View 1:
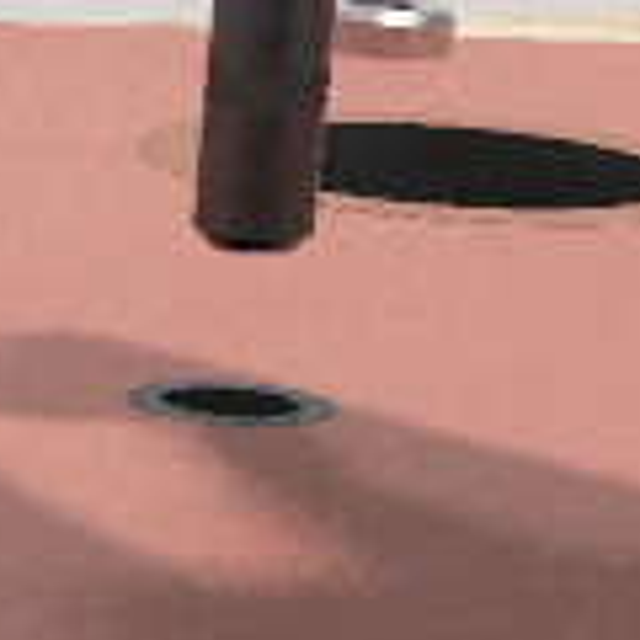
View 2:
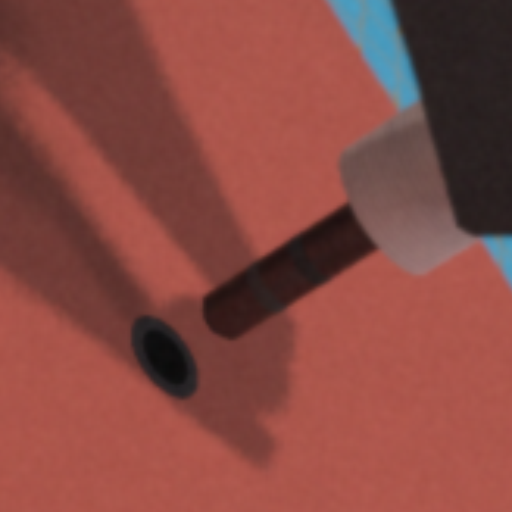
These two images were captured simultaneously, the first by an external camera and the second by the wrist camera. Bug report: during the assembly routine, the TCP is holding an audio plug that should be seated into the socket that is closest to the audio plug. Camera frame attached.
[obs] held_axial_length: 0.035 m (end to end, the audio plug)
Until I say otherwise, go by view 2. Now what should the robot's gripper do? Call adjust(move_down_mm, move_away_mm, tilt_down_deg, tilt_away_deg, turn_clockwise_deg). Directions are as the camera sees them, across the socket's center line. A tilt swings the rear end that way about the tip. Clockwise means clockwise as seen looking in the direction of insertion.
adjust(0.2, 0.1, 0, 0, 0)
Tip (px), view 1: (251, 246)
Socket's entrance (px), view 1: (231, 403)
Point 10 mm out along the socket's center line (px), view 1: (264, 57)
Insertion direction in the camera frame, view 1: [-0.05, 0.93, 0.36]
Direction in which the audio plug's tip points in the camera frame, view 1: [-0.05, 0.93, 0.36]
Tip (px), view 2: (215, 320)
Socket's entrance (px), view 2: (165, 357)
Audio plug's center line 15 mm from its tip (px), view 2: (399, 202)
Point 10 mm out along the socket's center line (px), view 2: (281, 282)
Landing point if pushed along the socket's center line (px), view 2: (162, 354)
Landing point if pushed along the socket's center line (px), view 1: (236, 405)
